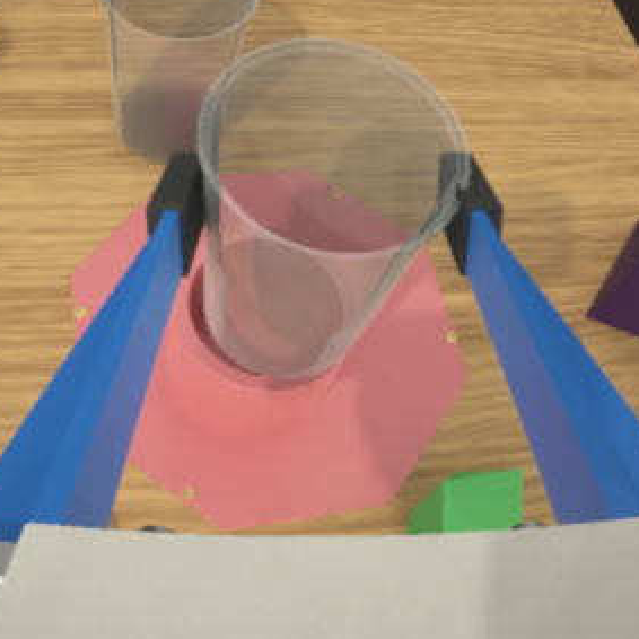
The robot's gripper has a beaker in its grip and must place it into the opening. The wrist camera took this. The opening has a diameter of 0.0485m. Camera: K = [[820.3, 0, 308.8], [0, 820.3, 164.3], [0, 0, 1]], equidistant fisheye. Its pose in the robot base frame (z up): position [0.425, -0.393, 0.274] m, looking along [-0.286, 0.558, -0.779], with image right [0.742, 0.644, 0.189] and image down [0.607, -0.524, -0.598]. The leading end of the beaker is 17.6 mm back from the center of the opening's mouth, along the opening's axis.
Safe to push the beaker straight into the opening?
Not yet. Move the beaker 5.0 mm left and 8.1 mm to the far side. Then push it straight in.
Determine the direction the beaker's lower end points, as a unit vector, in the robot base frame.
[0.00, 0.03, -1.00]
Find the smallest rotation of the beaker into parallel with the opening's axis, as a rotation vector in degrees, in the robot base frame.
[-2, 0, 0]
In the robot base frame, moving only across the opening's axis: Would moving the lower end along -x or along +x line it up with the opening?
-x
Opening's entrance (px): x=266, y=304
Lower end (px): x=283, y=305
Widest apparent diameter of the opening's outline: 156 px
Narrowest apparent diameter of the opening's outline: 136 px
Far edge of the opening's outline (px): x=287, y=243
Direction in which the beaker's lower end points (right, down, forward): [-0.17, 0.59, 0.79]
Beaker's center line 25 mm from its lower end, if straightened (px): x=299, y=261
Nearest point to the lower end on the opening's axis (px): x=275, y=277
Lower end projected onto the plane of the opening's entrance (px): x=274, y=331
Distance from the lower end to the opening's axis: 9.5 mm
